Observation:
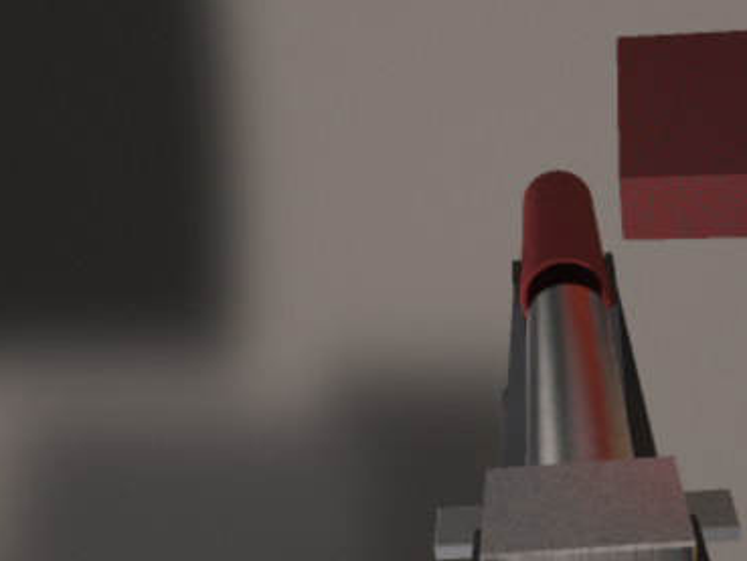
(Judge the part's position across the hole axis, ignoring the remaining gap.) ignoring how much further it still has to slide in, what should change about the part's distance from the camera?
make it closer
